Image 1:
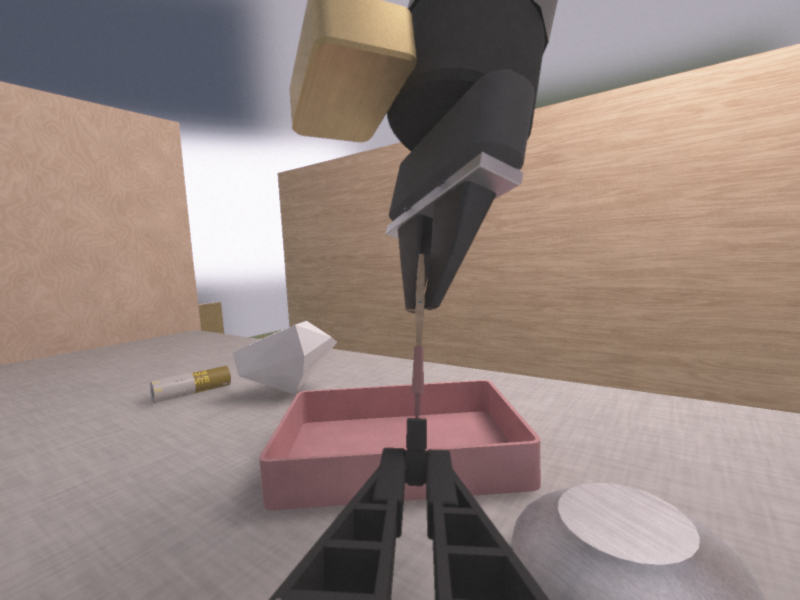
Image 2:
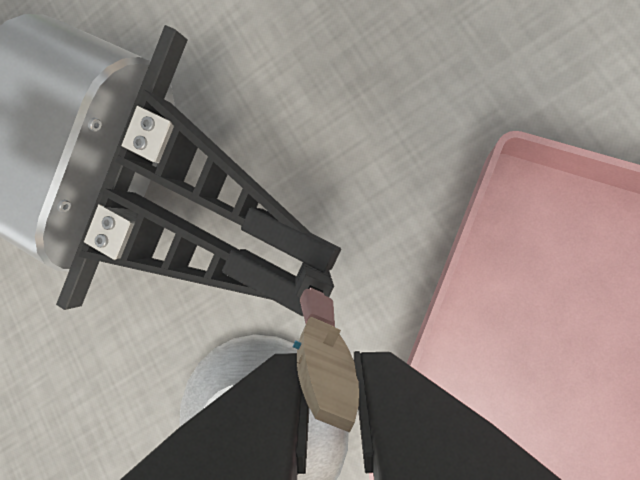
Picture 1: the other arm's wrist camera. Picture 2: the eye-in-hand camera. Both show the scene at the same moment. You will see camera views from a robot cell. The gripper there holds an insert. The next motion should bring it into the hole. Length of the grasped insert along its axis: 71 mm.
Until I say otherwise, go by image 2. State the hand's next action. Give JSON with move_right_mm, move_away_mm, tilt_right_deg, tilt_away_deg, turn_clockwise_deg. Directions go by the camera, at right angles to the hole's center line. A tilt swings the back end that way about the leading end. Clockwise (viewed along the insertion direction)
{"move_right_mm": -0.1, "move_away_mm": 0.0, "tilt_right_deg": 0, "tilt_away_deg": 0, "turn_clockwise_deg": 0}
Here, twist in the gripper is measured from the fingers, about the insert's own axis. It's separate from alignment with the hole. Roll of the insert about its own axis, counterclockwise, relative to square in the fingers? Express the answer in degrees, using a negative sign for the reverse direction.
-27
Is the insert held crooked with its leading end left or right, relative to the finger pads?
left
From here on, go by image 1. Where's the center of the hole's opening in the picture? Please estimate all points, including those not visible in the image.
(416, 418)
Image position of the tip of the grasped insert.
(416, 418)
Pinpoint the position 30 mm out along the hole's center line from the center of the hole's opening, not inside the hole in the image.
(418, 346)
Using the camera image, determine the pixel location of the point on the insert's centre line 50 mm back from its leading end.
(420, 301)
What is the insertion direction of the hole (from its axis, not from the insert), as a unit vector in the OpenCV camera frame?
[-0.03, 0.97, -0.23]
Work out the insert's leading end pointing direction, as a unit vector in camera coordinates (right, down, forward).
[-0.04, 0.97, -0.23]
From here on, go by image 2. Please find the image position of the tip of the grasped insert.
(315, 291)
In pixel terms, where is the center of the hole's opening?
(314, 291)
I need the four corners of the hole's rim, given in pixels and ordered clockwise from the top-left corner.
(309, 284), (323, 290), (320, 297), (306, 291)
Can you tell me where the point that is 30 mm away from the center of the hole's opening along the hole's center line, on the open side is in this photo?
(320, 324)
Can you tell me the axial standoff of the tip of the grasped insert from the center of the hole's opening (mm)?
0.2 mm
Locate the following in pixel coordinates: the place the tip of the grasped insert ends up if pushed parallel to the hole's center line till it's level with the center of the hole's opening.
(315, 291)
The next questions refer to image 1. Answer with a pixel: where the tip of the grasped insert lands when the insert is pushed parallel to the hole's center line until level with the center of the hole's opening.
(416, 418)
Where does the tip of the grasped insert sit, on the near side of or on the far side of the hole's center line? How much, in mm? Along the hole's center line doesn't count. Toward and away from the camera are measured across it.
far side, 0.1 mm
